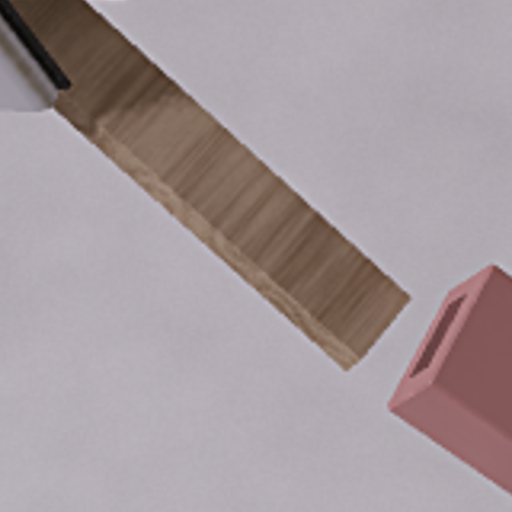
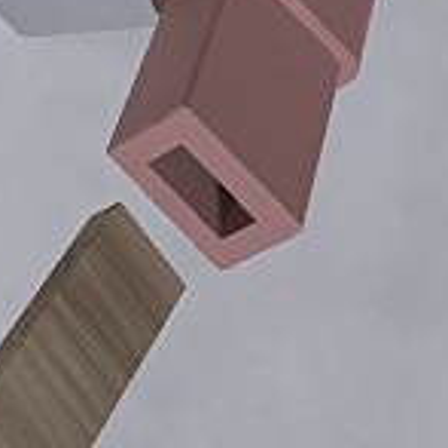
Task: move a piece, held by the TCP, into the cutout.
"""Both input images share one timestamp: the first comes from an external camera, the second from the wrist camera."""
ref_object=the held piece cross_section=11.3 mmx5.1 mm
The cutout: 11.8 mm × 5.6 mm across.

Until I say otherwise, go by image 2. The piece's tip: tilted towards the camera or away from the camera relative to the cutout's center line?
away
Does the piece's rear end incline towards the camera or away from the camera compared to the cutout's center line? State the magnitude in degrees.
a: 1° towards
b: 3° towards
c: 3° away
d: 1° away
b
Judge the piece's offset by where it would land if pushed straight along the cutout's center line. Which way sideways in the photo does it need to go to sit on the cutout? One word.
right
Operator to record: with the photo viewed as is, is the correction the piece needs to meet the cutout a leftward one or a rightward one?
Rightward
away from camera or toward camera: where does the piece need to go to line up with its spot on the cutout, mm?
toward camera, 8 mm
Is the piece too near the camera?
No
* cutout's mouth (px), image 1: [438, 335]
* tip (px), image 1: [379, 334]
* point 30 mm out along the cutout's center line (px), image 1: [237, 194]
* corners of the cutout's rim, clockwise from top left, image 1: [448, 304], [468, 291], [427, 367], [408, 379]
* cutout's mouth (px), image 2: [201, 192]
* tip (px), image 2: [137, 251]
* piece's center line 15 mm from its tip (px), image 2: [80, 340]
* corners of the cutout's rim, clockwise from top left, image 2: [146, 163], [182, 143], [257, 221], [220, 240]
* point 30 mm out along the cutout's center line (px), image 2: [130, 413]
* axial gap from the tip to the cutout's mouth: 4 mm
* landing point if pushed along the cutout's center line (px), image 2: [148, 222]
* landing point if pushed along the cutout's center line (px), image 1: [408, 355]
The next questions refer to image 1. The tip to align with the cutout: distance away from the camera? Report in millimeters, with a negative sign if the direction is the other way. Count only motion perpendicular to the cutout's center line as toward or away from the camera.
-8
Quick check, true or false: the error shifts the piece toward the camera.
False
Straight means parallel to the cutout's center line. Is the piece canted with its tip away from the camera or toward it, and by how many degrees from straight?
Tip toward the camera, 7°
